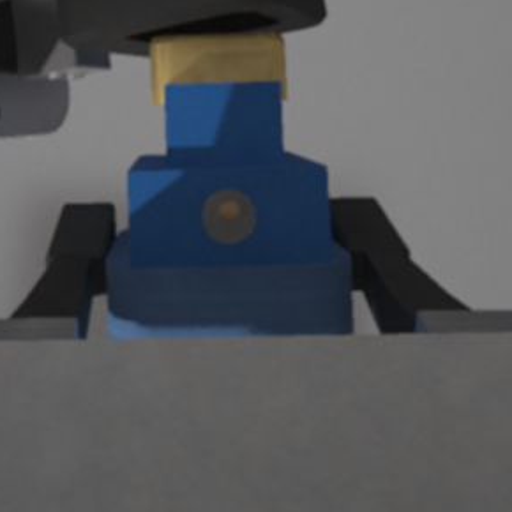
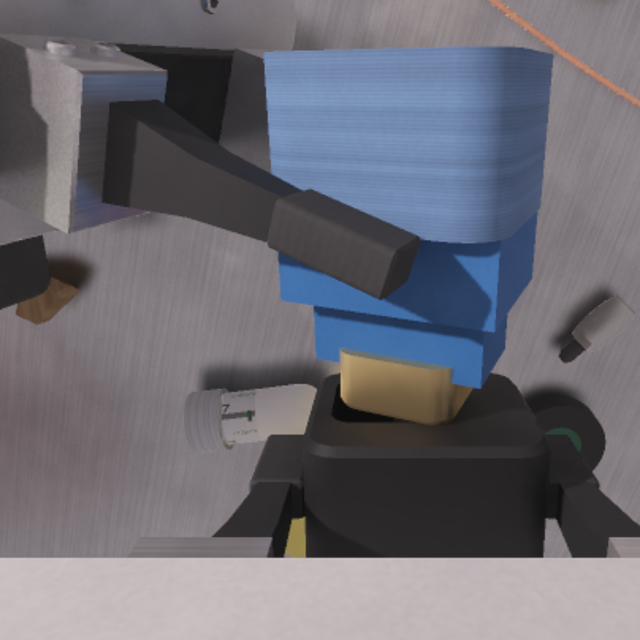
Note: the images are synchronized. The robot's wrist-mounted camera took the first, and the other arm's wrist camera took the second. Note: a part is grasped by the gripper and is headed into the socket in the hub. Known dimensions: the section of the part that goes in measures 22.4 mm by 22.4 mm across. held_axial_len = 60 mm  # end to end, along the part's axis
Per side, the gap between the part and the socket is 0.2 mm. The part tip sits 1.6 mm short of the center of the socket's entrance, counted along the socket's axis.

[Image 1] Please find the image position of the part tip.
(214, 40)

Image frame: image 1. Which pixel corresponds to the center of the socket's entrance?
(205, 30)

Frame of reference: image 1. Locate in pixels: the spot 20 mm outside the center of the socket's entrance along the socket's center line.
(222, 145)

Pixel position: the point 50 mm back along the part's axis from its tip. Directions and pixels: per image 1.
(225, 328)

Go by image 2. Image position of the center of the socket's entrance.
(392, 399)

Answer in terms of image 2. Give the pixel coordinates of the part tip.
(411, 391)

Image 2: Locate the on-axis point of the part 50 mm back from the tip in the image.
(415, 122)

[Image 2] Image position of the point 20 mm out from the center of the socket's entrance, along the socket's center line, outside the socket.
(393, 298)

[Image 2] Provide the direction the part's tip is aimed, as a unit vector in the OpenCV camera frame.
[0.00, 0.94, 0.35]

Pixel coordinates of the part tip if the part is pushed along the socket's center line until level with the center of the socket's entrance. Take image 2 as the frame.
(411, 399)

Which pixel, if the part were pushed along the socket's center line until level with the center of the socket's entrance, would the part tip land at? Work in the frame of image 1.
(213, 31)

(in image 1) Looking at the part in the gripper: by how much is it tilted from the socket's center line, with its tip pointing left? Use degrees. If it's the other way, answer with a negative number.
-7

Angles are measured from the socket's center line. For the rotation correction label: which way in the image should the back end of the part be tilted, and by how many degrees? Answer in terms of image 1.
Right, 7°

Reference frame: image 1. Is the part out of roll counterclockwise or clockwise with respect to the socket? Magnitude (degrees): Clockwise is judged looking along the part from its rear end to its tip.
clockwise, 23°

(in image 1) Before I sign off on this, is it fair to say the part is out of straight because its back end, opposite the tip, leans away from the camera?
Yes

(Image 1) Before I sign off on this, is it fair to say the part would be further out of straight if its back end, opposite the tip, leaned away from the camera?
Yes

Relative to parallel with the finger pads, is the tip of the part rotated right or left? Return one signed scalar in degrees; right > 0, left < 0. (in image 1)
0

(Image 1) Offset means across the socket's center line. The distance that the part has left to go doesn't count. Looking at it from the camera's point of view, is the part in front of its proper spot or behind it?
behind

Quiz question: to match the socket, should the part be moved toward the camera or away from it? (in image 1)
Toward it
